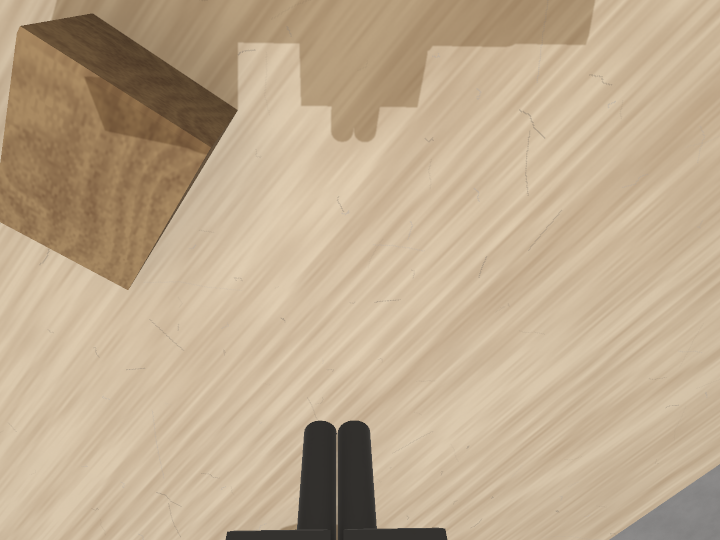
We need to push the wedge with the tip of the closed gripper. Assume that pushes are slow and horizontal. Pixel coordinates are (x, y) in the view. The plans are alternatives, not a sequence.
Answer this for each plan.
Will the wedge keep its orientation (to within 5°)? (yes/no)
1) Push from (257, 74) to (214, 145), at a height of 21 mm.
no
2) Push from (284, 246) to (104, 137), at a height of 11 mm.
yes
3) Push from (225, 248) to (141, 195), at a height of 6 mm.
no
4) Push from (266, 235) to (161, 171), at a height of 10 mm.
yes
